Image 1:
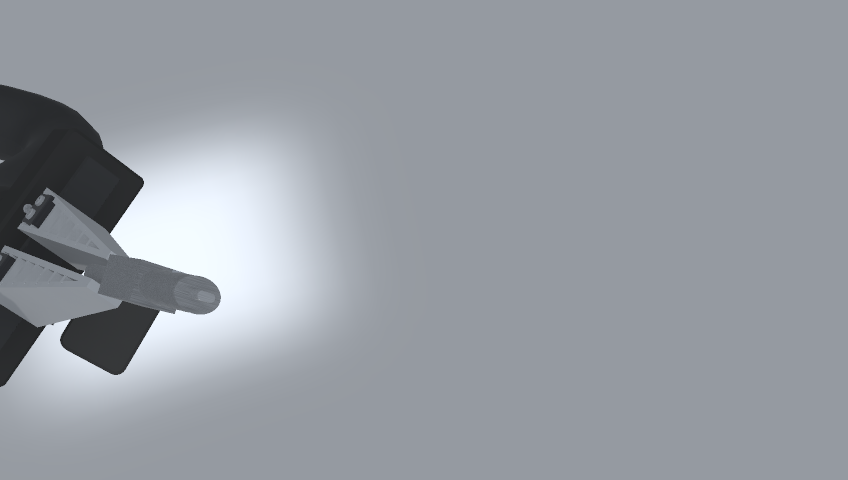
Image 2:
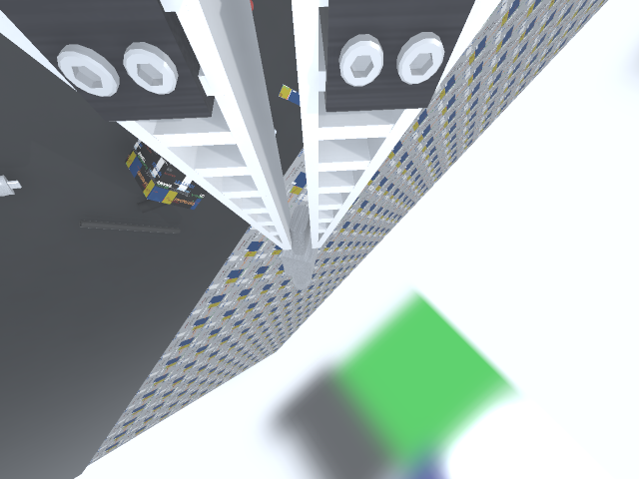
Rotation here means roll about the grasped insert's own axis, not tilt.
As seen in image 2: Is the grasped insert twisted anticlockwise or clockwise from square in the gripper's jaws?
clockwise
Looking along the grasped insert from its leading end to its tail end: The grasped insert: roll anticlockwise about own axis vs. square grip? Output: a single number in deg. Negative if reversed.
16.7
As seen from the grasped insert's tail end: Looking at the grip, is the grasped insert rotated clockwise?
yes
